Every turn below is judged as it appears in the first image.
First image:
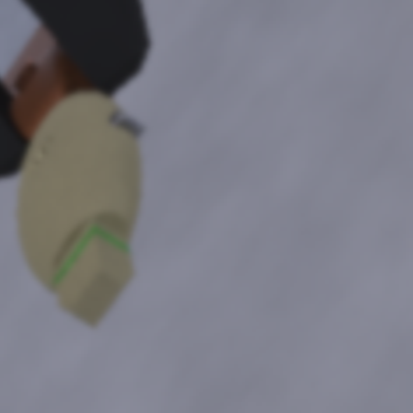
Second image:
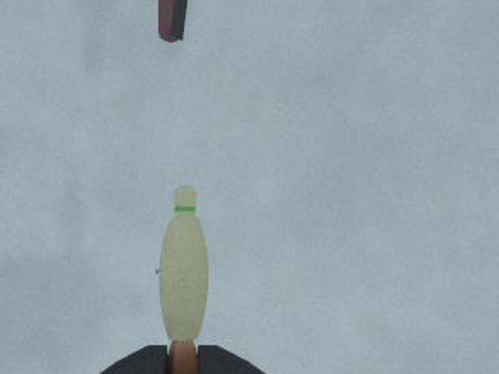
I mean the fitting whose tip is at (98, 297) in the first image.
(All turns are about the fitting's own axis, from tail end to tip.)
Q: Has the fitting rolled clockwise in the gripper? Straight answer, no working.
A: No
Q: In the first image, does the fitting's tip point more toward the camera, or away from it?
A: Toward
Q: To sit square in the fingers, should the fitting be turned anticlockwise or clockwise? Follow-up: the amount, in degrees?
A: Clockwise, 16°
